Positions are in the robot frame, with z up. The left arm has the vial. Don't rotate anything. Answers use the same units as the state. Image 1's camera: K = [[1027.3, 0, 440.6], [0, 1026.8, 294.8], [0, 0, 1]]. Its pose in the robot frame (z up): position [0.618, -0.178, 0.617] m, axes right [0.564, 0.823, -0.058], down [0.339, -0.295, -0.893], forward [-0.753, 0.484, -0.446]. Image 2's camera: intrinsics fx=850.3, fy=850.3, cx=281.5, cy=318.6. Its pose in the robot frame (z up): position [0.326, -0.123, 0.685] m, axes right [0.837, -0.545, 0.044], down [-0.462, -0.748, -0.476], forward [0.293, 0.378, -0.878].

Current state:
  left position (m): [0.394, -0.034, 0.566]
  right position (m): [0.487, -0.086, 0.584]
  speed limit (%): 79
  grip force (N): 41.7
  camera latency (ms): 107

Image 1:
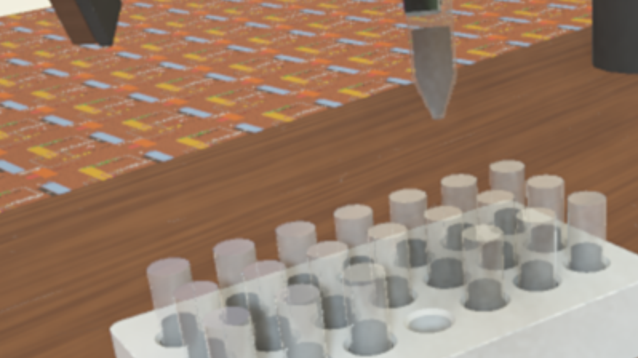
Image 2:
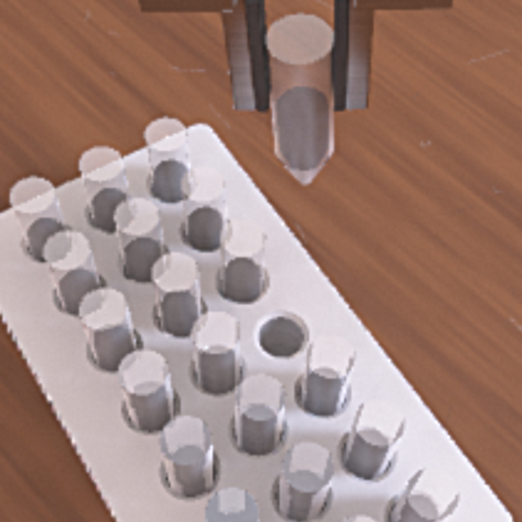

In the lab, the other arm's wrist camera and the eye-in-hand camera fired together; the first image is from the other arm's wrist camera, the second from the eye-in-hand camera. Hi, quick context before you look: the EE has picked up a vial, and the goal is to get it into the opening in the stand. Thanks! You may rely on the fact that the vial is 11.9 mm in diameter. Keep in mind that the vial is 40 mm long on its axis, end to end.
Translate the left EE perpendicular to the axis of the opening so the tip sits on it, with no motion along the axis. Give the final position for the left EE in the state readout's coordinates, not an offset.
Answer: [0.389, -0.038, 0.566]

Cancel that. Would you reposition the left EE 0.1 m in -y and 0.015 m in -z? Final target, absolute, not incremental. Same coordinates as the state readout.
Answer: [0.394, -0.134, 0.551]

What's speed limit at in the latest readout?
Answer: 79%
